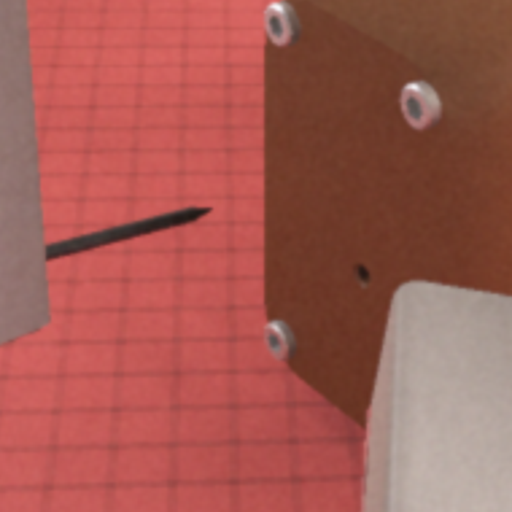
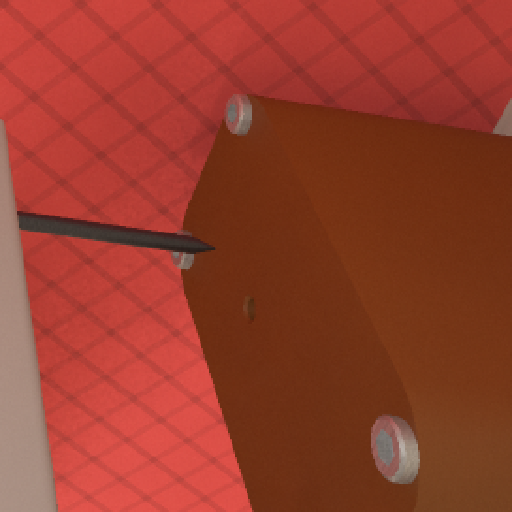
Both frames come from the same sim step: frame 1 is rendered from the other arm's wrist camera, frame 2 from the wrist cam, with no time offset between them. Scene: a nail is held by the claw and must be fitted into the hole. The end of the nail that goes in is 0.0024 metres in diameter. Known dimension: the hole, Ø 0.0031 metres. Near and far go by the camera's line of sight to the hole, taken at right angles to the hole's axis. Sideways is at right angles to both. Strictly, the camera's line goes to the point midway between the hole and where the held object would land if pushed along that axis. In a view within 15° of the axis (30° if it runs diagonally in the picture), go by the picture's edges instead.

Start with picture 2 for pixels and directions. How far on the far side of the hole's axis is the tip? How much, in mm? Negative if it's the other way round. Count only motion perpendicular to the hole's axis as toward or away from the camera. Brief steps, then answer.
Picture 2: tip at (215, 248), hole at (249, 308)
Picture 1: tip at (212, 208), hole at (361, 275)
Let g be the gap along the axis, d the offset away from picture 2's camera, and s the offset downward in picture 2
s ≈ -7.5 mm
In picture 2 it looks 4.4 mm out along the axis: 0.9 g + 0.43 d + 0.01 s = 4.4
In picture 1 it looks -18.1 mm across the axis (down is positive): 1.0 d - 0.09 s = -18.1
Solving: g = 13.9 mm, d = -18.8 mm
So: -18.8
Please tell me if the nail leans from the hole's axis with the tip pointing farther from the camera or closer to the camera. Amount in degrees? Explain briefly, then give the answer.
If it were straight, the nail would be seen about 66° from end-on
It's seen about 61° from end-on
Its back end leans 66 - 61 = 5° closer to the camera, so its tip points farther from the camera
So: farther, 5°
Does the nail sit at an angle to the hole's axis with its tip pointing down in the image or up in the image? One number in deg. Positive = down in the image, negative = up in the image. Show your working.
Tip at (215, 248)
20 mm back along its center line: (80, 229)
If it were straight, that would be at (75, 228)
The difference has a component of 0.6 px down in the image
At about 7.84 px/mm, that's 0.6 / 7.84 = 0.1 mm
Its back end leans asin(0.1 / 20) = 0° that way
So: 0
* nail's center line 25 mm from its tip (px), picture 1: (62, 248)
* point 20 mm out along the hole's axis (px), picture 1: (254, 321)
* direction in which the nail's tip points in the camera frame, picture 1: [0.78, -0.21, 0.58]
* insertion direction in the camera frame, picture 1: [0.75, -0.30, 0.59]
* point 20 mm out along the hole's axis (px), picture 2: (124, 291)
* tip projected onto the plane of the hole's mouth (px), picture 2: (310, 262)
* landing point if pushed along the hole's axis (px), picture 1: (287, 180)
